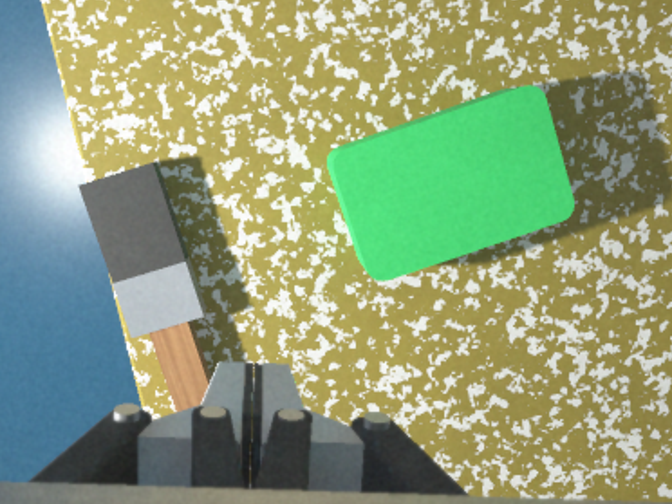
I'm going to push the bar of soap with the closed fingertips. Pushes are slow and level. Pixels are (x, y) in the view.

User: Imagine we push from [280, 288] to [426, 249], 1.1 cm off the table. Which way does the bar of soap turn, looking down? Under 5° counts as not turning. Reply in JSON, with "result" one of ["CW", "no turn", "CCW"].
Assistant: {"result": "CCW"}
